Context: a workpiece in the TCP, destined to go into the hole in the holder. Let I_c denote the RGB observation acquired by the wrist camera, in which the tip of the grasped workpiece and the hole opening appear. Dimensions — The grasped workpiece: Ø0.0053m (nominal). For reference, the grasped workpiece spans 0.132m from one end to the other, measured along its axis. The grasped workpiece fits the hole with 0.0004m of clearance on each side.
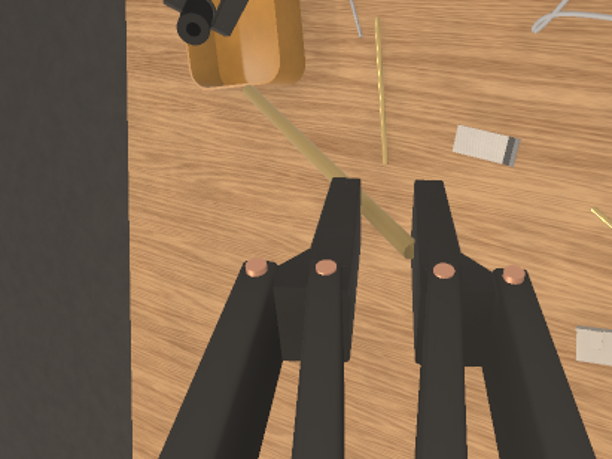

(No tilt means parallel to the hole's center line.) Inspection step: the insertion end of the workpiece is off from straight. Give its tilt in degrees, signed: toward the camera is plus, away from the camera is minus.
-5°
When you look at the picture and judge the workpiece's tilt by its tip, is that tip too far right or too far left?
The tip is too far left.
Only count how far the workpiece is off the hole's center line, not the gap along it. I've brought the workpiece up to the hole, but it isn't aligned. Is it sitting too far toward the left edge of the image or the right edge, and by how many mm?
The right edge, 25.4 mm
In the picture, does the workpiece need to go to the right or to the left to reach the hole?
It needs to go to the left.
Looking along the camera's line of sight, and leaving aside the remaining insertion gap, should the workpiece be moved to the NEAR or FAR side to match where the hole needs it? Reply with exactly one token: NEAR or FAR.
NEAR
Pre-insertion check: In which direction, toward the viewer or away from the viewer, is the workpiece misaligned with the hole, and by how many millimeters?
Away from the viewer, 16.7 mm
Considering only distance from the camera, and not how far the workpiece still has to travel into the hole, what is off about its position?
It is too far from the camera
